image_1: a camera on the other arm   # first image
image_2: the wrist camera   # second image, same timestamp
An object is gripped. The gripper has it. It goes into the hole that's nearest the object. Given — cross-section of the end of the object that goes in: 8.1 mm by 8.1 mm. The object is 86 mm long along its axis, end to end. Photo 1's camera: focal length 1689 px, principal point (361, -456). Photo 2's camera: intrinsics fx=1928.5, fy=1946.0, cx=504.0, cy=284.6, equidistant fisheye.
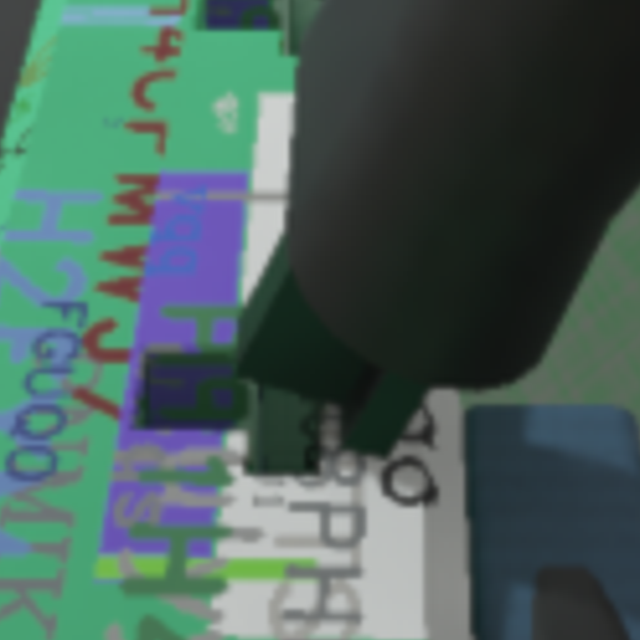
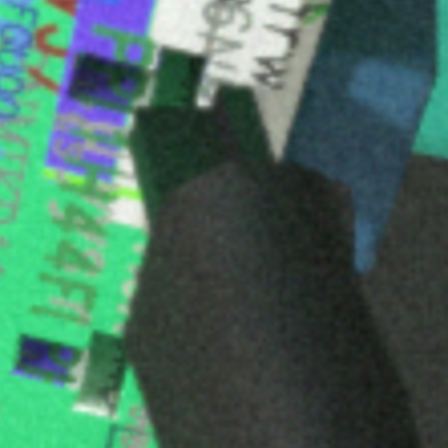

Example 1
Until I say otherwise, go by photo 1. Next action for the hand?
Swing the object's rear end 20° left and 4° away from the camera, pivoting on its leading end. Shift the object 3.9 mm left. Then push it straight in.
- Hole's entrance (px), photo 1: (233, 388)
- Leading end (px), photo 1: (310, 369)
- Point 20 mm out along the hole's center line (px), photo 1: (222, 80)
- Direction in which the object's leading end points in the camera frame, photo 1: [-0.36, 0.83, 0.42]
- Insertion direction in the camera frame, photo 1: [-0.01, 0.91, 0.41]
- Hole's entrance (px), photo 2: (135, 93)
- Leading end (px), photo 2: (184, 122)
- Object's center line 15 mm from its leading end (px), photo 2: (230, 281)
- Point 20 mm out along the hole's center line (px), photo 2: (86, 284)
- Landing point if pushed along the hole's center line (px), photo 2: (187, 108)
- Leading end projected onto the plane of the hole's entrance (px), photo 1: (310, 392)
